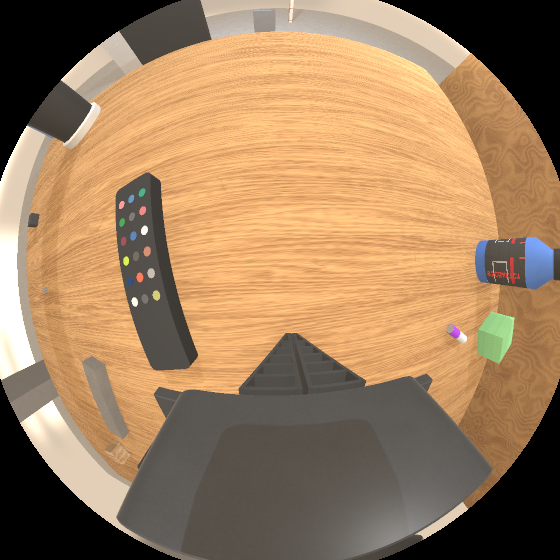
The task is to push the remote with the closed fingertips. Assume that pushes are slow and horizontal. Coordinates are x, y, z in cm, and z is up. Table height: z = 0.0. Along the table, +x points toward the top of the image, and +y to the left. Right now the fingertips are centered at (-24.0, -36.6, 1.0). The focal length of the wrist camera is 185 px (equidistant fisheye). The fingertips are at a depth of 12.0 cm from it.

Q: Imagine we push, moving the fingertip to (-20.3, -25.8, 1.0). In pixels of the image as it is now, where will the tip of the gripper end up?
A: (147, 285)

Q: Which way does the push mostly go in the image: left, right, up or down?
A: left

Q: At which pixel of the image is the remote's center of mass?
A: (145, 271)

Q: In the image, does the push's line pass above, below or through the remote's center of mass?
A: Below it

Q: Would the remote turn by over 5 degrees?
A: Yes

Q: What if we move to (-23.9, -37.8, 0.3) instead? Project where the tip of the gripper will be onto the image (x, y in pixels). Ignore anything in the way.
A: (306, 335)

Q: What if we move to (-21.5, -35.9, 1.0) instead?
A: (280, 304)
